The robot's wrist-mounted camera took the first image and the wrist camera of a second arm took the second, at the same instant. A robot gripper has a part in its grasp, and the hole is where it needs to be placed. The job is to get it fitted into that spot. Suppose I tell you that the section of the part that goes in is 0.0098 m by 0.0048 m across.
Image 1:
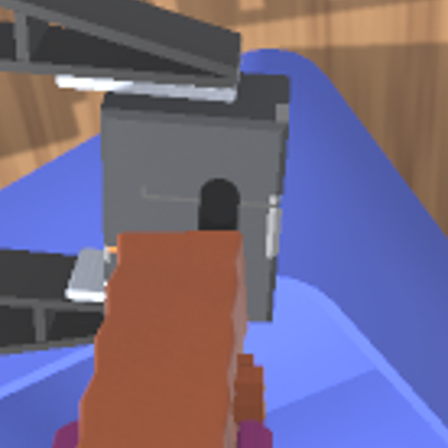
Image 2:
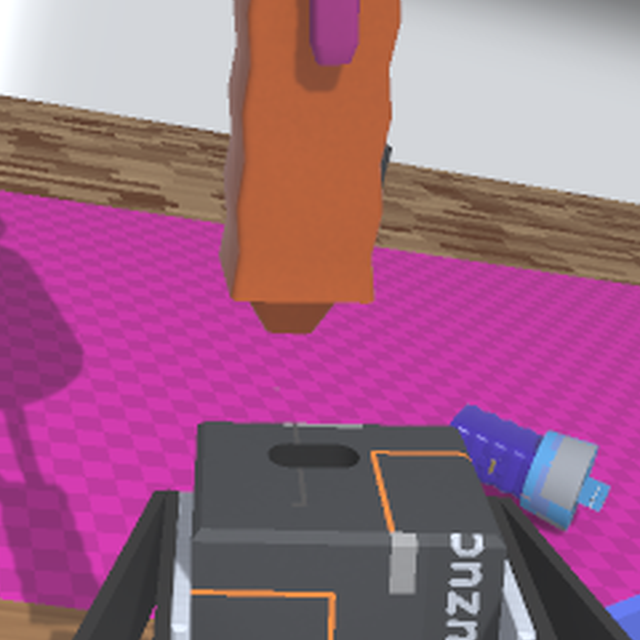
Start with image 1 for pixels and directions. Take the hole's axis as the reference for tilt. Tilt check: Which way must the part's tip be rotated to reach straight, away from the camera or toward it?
The tip must be rotated 2.3° away from the camera.

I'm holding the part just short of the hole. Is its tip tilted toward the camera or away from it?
Toward the camera.

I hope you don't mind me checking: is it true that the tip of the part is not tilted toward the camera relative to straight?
No

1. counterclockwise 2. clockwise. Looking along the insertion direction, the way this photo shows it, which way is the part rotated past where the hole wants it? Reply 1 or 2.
1

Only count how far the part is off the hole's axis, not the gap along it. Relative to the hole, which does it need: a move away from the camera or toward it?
away

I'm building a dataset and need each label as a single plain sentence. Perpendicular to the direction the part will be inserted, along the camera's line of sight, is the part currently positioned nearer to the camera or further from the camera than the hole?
It is positioned nearer to the camera.

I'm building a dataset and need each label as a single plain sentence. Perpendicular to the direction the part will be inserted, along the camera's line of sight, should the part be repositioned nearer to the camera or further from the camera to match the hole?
It should be repositioned further from the camera.

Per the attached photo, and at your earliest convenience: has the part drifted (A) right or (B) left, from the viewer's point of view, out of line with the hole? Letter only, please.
B

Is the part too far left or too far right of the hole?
left

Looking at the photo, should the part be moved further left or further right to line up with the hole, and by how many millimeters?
Further right, 3.2 mm
